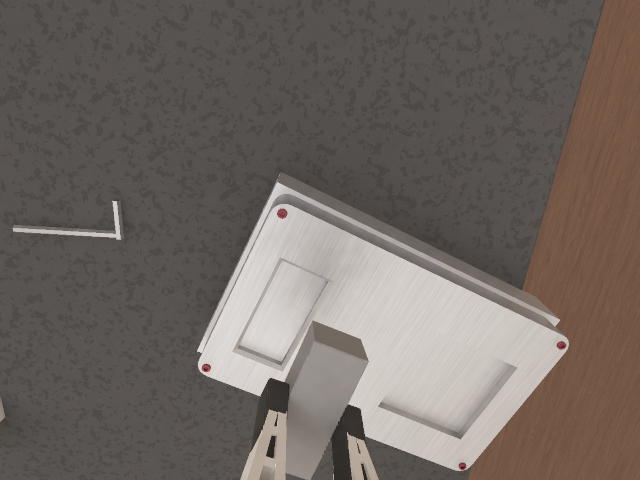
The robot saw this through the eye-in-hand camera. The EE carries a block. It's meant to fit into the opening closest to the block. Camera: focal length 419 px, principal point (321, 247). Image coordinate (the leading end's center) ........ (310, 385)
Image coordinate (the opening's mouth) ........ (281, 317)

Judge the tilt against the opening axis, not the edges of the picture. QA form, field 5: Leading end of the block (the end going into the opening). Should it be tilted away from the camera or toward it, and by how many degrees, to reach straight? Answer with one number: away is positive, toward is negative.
-9°
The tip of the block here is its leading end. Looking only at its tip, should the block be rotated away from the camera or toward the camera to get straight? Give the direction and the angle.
Toward the camera, 9°
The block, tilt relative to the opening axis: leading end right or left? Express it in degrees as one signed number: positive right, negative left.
-1
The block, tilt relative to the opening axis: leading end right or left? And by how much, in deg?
Left, 1°
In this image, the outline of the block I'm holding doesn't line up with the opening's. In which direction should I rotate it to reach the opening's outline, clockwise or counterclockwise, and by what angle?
Clockwise, 3°.
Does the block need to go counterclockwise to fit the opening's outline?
No
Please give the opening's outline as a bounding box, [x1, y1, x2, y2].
[236, 262, 328, 367]
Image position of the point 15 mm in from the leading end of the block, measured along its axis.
(311, 405)
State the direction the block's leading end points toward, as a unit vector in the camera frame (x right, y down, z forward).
[-0.06, -0.21, 0.98]
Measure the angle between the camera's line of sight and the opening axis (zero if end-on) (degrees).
31°
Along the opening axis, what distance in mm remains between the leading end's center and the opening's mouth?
54.3 mm
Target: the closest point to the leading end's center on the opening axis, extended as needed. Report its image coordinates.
(273, 384)
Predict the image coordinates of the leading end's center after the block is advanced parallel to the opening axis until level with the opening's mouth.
(310, 318)
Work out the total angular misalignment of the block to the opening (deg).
9°
